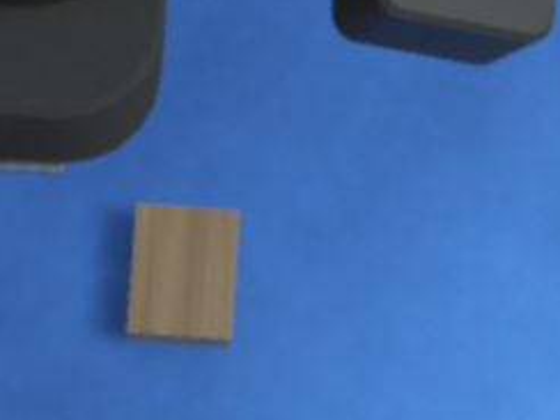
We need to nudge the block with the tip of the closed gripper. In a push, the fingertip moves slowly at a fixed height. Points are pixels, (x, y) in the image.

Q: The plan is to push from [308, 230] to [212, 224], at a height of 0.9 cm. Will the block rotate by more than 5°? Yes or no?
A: Yes
